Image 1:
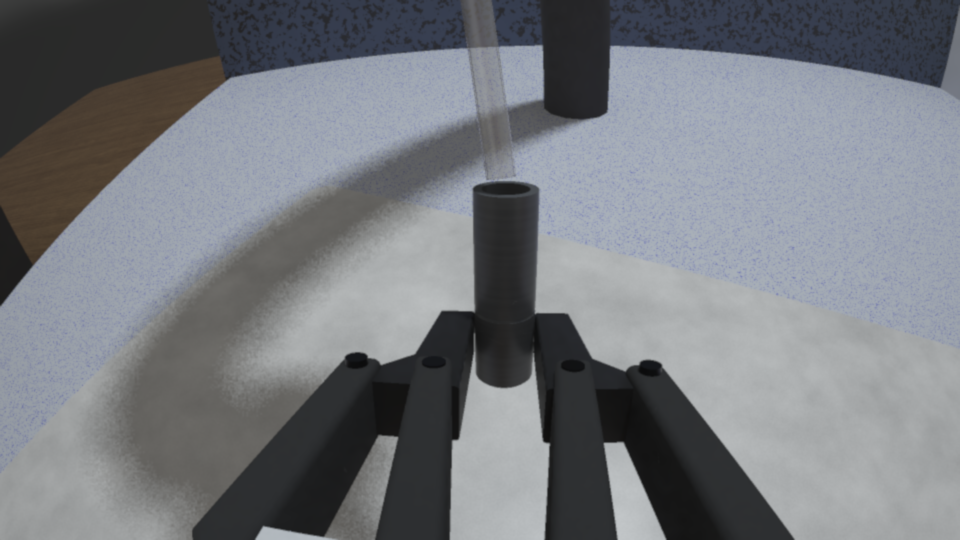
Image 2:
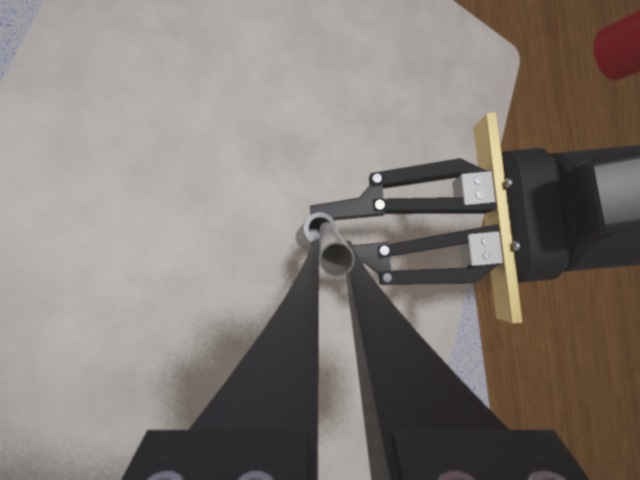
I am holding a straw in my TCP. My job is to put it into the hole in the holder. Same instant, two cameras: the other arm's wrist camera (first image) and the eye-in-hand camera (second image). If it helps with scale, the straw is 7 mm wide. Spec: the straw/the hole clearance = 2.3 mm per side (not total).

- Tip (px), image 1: (501, 177)
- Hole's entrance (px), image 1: (506, 188)
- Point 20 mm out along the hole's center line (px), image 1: (506, 103)
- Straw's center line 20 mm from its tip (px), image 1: (489, 91)
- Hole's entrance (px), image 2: (320, 228)
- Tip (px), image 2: (327, 229)
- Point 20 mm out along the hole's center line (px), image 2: (326, 223)
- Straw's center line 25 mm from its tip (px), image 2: (327, 232)
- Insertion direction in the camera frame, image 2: [-0.14, 0.07, 0.99]
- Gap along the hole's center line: 3.3 mm
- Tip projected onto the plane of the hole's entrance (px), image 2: (325, 230)
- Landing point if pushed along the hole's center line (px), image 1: (501, 191)
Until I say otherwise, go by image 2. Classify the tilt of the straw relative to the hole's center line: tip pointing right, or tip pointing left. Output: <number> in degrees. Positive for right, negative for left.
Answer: 8
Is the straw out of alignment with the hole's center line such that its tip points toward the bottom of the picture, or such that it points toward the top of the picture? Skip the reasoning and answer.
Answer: Up
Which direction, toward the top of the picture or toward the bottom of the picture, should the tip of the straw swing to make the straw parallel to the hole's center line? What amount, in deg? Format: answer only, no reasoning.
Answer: Down, 9°
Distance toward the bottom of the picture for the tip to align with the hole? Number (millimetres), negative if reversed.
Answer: -0.8
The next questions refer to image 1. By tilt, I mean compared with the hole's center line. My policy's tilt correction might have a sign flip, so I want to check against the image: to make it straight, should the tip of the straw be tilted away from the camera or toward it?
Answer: The tip should be tilted away from the camera.
